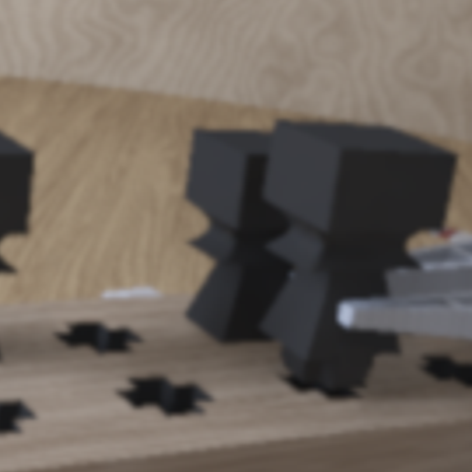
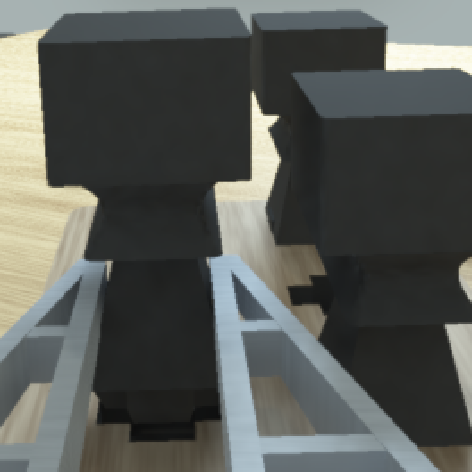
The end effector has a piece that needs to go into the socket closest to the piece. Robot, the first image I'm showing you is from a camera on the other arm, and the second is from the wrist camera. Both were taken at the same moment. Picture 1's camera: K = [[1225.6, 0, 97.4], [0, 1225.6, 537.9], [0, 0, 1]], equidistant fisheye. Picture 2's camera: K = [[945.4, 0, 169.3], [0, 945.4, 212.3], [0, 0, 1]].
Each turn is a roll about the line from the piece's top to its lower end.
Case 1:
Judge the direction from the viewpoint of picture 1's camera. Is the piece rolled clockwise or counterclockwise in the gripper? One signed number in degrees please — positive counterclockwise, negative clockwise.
0
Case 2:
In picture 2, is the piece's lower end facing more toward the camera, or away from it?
Away
